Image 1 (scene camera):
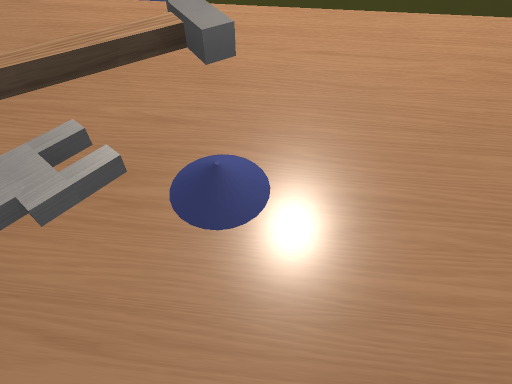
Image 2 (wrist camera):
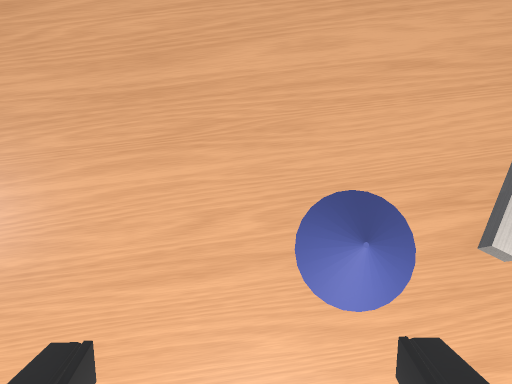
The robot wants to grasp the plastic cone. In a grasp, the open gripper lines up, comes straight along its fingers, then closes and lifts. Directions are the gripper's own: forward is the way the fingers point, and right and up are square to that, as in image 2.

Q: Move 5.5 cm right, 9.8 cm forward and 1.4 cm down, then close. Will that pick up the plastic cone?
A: No

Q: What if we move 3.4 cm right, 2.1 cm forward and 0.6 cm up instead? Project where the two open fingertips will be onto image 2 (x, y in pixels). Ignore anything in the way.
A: (240, 294) and (493, 292)

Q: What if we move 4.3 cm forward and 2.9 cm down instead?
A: (141, 363) and (350, 360)
